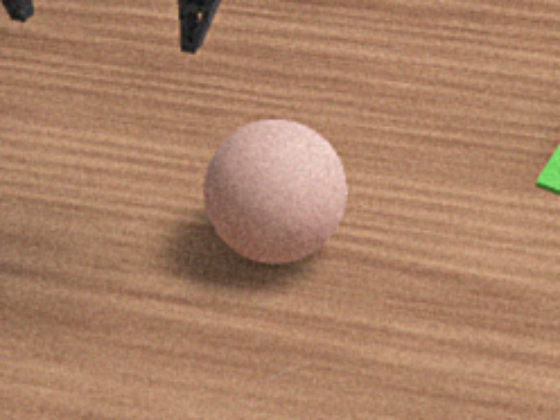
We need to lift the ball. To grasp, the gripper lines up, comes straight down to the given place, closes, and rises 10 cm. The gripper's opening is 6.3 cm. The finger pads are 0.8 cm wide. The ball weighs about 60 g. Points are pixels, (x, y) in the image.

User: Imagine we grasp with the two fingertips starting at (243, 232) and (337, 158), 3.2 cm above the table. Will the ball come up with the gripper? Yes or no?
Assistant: Yes
